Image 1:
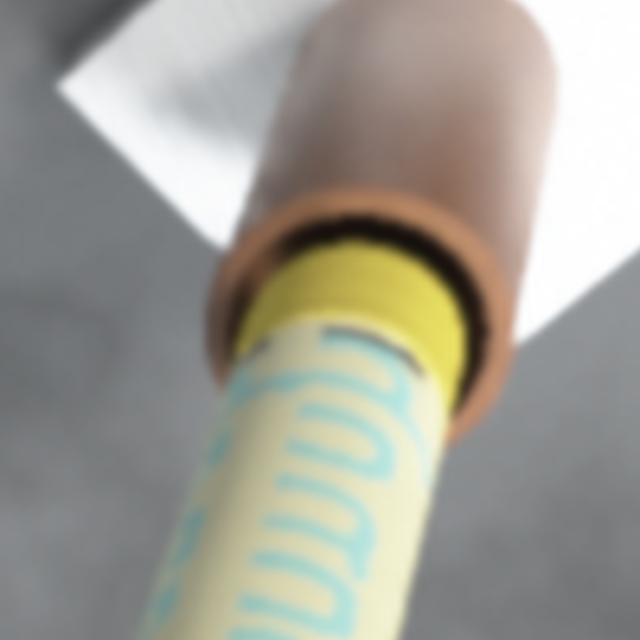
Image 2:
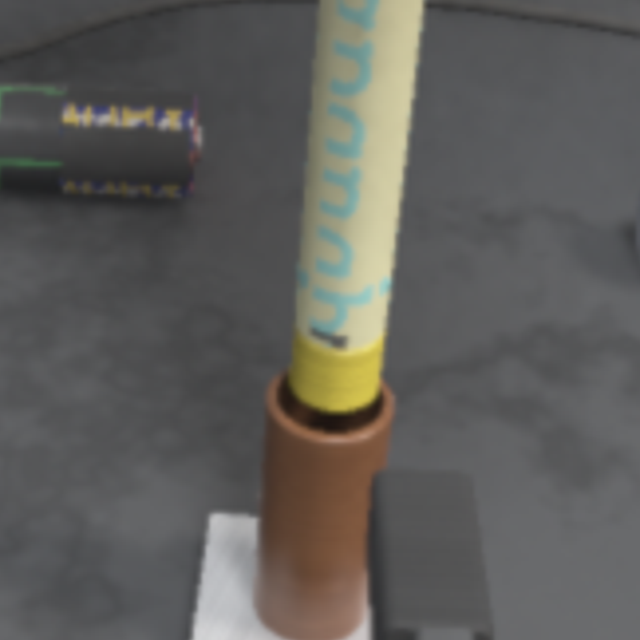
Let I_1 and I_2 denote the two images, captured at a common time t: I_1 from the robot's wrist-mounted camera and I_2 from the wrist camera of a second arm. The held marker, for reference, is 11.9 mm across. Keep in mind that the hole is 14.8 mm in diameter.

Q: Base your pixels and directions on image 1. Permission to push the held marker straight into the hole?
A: Yes. It's lined up and straight, so guide it straight in.
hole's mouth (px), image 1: (356, 334)
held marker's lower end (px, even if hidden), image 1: (354, 339)
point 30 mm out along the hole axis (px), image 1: (292, 559)
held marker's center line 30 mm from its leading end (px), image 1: (288, 566)
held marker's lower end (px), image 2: (333, 387)
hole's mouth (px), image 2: (330, 397)
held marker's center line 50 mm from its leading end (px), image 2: (365, 65)
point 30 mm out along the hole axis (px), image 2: (348, 216)
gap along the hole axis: 1.7 mm
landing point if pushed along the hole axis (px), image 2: (332, 396)
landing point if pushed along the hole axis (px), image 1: (357, 328)

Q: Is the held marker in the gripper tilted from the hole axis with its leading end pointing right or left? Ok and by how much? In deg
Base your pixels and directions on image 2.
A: right, 0.1 degrees
